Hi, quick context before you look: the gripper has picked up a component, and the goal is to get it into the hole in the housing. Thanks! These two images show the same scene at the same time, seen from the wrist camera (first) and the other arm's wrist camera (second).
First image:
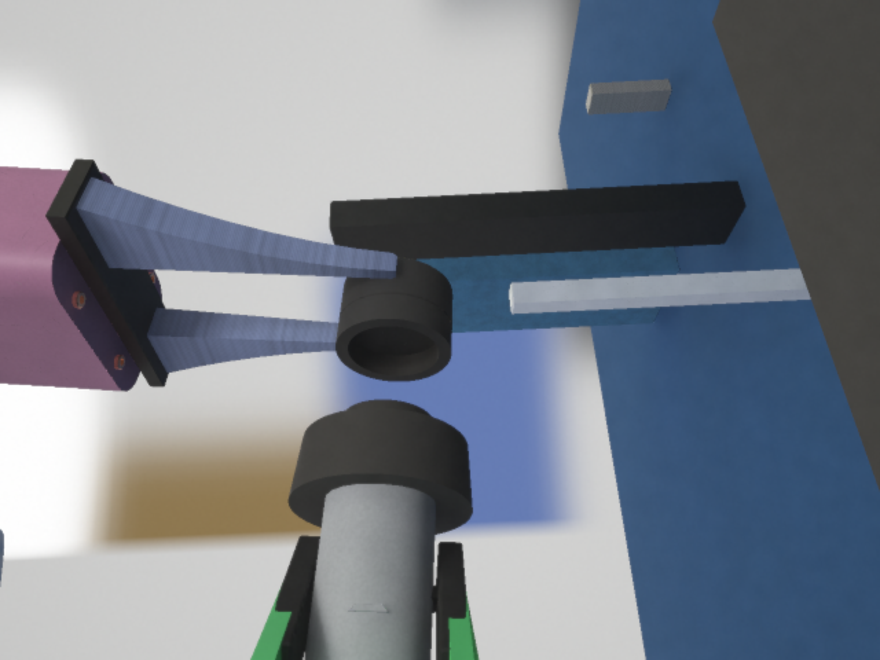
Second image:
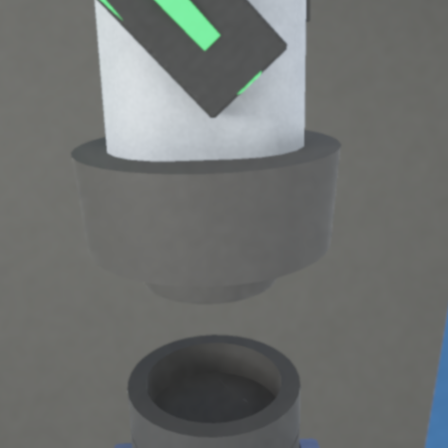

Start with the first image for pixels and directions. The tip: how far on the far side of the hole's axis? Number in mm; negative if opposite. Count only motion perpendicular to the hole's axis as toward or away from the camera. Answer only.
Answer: 0.0

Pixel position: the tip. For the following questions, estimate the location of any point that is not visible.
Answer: (388,421)

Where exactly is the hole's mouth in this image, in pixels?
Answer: (393,352)

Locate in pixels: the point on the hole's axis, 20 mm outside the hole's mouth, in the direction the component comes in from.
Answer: (389,409)

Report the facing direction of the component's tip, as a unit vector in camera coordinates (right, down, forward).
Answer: [0.03, -0.82, 0.58]

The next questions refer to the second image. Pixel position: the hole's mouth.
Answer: (213,378)

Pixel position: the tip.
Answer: (209,274)

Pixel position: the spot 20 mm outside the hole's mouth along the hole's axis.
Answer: (210,291)

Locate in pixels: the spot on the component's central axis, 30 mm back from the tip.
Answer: (204,124)

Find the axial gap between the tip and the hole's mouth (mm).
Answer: 23.8 mm

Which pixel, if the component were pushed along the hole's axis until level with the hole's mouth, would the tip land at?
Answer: (213,378)

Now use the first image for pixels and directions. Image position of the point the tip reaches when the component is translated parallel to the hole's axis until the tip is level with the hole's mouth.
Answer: (393,352)
